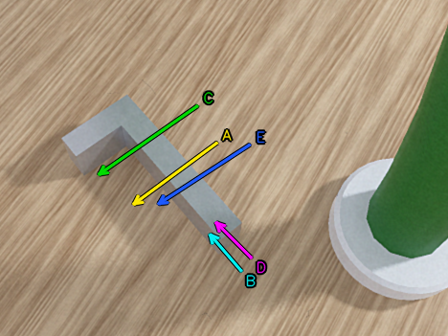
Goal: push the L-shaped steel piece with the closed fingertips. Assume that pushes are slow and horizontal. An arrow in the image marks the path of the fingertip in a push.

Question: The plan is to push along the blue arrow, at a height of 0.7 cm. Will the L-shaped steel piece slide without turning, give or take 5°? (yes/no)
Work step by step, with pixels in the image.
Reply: The push goes from (249, 144) to (159, 203).
In the image, it goes mostly left.
The center of mass is at (153, 165). Projected to the push's height, it's at (154, 170).
The push's line passes below the center of mass.
Pushing left, below the center of mass, turns it clockwise.
Answer: no
